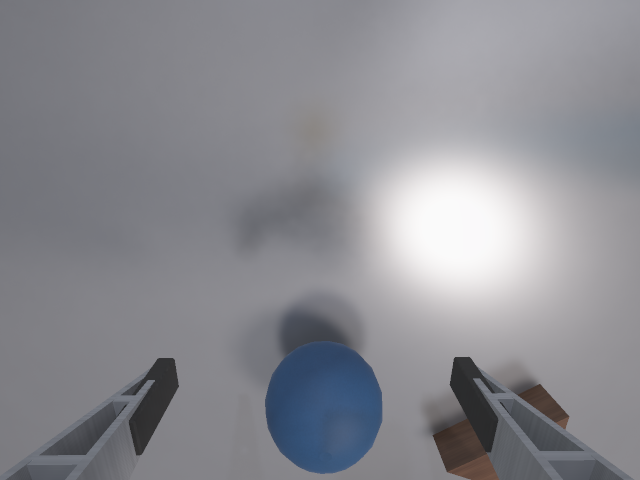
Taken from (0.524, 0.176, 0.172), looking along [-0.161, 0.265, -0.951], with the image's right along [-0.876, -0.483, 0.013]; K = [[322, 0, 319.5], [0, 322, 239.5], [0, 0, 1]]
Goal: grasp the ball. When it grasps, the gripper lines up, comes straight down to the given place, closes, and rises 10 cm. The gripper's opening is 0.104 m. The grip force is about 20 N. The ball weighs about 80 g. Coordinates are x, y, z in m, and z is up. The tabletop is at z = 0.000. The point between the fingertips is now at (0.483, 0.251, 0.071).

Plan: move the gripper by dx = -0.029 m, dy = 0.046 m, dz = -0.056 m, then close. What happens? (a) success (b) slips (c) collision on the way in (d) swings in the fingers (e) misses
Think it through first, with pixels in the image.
Open fingertips: (233, 382) and (407, 381)
Their height above the table: 0.015 m
Way in: clear.
The fingers overlap it by 0.048 m from their tips.
Width at the pads: 0.063 m
Once gripped, the pads press on it head-on.
Weight: about 80 g
Center of mass: (323, 401), 0.001 m horizontally from the middle of where it's gripped
The pads can hold that.
Answer: a

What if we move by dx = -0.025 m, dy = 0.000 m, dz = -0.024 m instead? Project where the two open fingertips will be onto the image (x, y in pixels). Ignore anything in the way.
(250, 357) and (474, 356)
